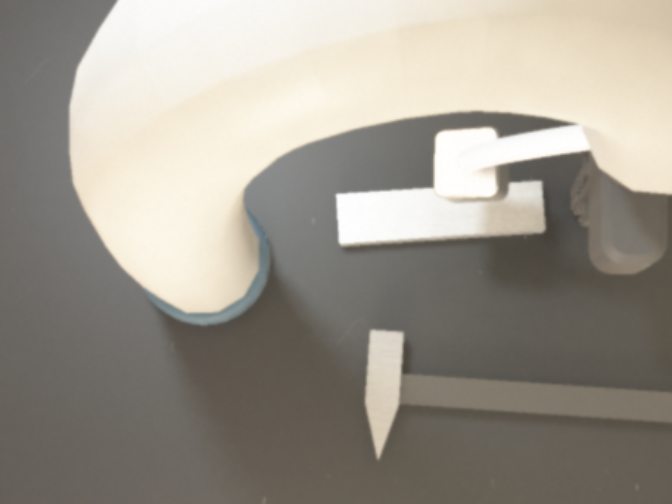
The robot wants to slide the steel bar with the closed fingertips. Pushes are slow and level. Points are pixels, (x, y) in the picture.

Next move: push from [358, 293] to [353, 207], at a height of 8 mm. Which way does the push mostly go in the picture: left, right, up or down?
up

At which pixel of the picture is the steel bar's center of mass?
[440, 213]

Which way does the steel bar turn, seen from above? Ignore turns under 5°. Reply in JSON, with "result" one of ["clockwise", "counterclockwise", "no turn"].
{"result": "clockwise"}
